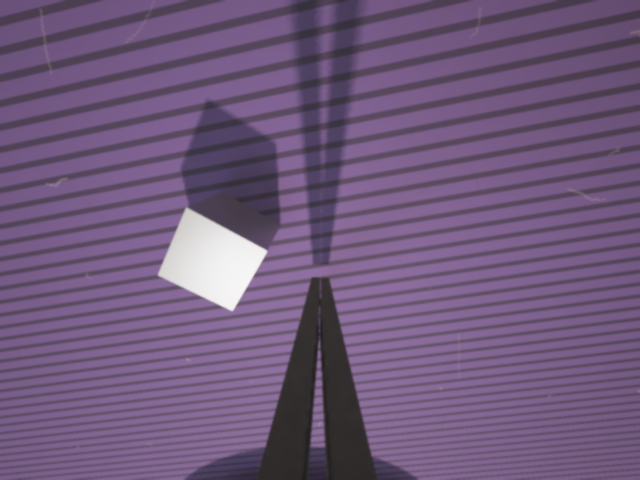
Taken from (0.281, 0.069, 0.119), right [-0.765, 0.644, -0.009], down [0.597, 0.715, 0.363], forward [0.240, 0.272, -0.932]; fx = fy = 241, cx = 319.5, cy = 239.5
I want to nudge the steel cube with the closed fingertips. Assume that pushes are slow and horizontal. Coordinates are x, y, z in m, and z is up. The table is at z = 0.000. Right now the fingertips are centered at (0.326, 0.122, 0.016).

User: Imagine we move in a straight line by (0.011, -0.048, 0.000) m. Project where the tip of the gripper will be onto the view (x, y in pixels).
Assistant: (233, 239)

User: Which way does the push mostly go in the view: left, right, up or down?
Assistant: left

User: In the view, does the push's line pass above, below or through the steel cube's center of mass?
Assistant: Above it

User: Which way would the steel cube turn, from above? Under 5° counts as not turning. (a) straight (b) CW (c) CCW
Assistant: c

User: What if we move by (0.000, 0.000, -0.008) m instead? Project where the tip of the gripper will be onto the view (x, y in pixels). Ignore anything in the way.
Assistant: (320, 285)

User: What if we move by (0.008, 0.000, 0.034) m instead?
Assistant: (303, 358)

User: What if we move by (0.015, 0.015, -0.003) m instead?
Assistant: (317, 323)

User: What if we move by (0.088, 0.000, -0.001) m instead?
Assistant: (205, 375)

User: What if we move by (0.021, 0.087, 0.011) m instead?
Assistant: (388, 424)
